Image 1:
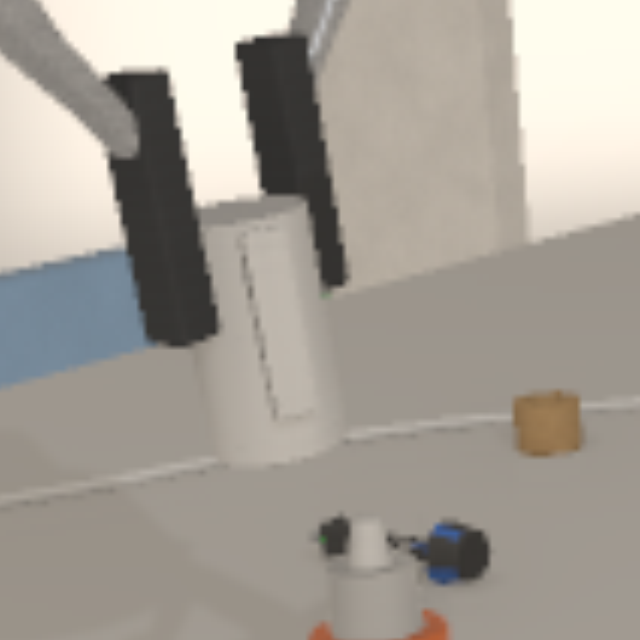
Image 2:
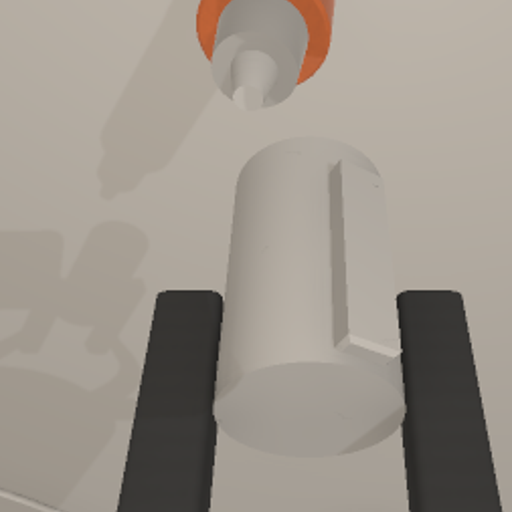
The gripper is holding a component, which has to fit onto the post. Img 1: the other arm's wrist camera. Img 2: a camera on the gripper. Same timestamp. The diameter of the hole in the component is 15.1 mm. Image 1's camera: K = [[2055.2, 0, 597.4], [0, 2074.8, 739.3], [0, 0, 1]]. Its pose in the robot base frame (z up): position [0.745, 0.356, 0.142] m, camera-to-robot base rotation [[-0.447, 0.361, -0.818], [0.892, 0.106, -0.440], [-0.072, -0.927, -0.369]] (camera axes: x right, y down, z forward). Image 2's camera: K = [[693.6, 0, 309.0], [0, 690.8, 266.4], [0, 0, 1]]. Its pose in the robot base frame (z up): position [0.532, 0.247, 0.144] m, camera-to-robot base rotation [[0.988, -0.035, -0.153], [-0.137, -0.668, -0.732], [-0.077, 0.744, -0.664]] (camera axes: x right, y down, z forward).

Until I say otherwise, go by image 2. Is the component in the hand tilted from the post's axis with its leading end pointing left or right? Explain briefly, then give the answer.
Leading end at (309,193)
30 mm back along its center line: (309,399)
If it were straight, that would be at (286,396)
The difference has a component of 23.4 px right
At about 10.08 px/mm, that's 23.4 / 10.08 = 2.3 mm
Its tail end leans asin(2.3 / 30) = 4° that way, so its leading end points left
Answer: left
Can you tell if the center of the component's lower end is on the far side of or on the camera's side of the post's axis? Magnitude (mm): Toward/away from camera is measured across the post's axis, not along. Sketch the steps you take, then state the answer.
Image 2: leading end at (309,193), post at (248,98)
Image 1: leading end at (281,445), post at (365,518)
Let g be the gap along the axis, d the offset away from image 2's camera, and s the offset to the right in image 2
s ≈ 9.9 mm
In image 2 it looks 9.5 mm out along the axis: 0.58 g + 0.81 d - 0.07 s = 9.5
In image 1 it looks 10.9 mm out along the axis: 0.97 g + 0.2 d - 0.16 s = 10.9
Solving: g = 12.1 mm, d = 4.0 mm
Answer: far side, 4.0 mm
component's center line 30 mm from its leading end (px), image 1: (238,224)
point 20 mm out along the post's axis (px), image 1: (348,376)
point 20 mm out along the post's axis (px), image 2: (224,199)
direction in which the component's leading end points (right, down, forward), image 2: [0.00, -0.75, 0.66]
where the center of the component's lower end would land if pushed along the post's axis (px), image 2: (316,134)
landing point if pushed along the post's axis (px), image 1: (292,531)
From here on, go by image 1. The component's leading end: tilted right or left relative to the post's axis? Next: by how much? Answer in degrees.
right, 3°
